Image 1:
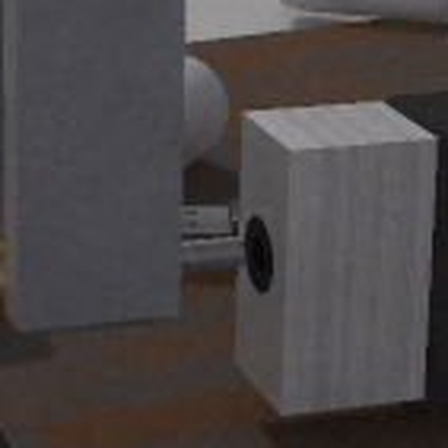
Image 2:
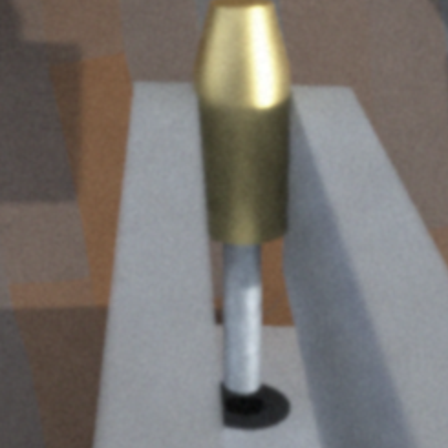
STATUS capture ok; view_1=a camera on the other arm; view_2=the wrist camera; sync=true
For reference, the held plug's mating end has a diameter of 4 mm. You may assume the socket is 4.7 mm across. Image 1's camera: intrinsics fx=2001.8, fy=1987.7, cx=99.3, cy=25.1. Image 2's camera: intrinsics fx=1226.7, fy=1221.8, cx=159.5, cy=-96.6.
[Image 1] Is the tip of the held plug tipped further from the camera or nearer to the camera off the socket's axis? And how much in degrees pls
2° further
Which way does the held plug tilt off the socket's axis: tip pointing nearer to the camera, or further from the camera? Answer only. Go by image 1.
further
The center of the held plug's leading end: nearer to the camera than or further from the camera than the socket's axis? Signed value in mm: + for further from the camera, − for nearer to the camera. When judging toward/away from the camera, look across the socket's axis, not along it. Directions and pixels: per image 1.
-0.5
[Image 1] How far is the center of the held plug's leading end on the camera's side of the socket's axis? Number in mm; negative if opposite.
0.5
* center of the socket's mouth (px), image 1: [258, 254]
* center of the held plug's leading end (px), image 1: [242, 251]
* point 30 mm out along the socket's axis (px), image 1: [30, 277]
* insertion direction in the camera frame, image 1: [0.96, -0.06, 0.28]
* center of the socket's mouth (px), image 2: [243, 404]
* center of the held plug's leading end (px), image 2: [242, 387]
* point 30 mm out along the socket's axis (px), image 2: [252, 133]
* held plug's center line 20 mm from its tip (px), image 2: [241, 207]
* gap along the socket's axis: 2.3 mm
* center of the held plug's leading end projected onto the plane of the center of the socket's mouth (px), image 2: [241, 408]
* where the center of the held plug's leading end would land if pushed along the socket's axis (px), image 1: [259, 249]
